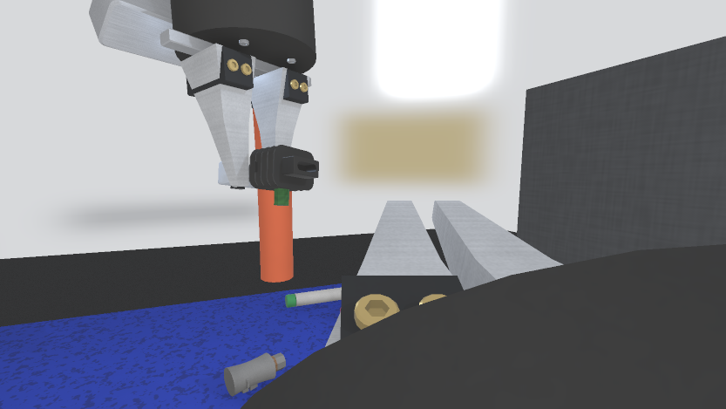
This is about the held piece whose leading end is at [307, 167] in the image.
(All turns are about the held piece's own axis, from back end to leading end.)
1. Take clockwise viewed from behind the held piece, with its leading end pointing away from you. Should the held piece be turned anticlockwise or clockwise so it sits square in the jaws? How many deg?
8° clockwise

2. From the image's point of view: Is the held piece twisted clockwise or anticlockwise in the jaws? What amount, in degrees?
8° clockwise

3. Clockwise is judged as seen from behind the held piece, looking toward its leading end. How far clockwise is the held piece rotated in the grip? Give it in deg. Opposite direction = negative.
-8
